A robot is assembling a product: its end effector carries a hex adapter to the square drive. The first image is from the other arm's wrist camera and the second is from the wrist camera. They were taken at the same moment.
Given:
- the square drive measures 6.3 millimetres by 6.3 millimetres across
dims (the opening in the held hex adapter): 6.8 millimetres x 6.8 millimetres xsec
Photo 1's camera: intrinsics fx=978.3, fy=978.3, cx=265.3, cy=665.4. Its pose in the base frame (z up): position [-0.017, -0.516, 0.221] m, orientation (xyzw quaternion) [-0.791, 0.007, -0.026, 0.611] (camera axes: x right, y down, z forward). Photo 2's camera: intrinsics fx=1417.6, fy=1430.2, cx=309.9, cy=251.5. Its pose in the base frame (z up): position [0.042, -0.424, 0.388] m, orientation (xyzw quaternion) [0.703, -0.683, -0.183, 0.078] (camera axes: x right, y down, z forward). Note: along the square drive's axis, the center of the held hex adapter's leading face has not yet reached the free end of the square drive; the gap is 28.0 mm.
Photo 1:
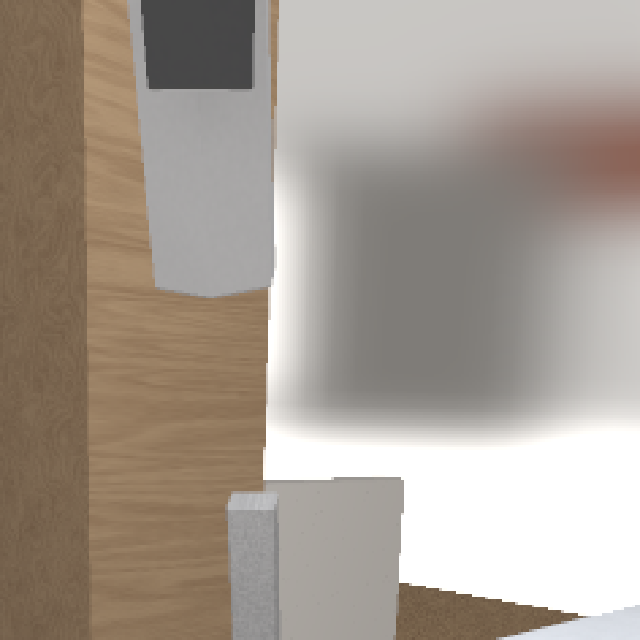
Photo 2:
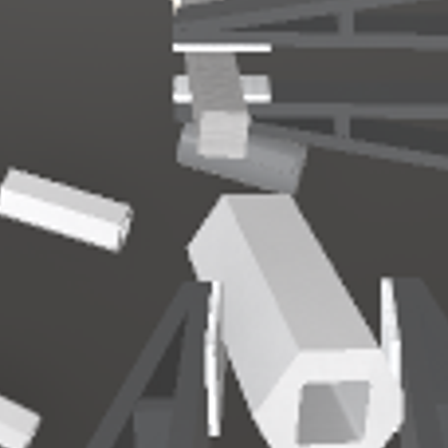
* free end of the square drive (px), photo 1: [252, 500]
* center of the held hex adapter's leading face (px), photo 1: [216, 279]
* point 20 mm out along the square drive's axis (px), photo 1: [248, 346]
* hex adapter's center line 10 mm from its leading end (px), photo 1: [211, 185]
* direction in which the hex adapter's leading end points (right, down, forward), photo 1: [0.03, 0.79, 0.61]
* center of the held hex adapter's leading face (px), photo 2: [251, 246]
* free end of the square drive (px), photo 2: [223, 134]
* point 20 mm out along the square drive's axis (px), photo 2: [234, 192]
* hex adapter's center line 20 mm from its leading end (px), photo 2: [290, 326]
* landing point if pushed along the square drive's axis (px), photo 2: [234, 158]
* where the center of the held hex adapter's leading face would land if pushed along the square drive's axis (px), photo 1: [226, 505]

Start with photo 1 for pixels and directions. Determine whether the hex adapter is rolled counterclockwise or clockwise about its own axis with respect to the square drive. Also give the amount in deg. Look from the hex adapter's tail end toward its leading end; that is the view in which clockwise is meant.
2 deg counterclockwise

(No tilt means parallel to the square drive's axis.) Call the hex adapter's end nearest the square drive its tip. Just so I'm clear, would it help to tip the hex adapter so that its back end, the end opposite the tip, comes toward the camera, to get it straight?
No

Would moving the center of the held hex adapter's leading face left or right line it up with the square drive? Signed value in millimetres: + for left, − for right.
-3.5

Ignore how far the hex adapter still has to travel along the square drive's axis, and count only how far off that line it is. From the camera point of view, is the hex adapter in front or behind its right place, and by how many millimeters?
In front, 1.4 mm

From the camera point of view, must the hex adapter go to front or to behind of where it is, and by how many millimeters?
To behind, 1.4 mm
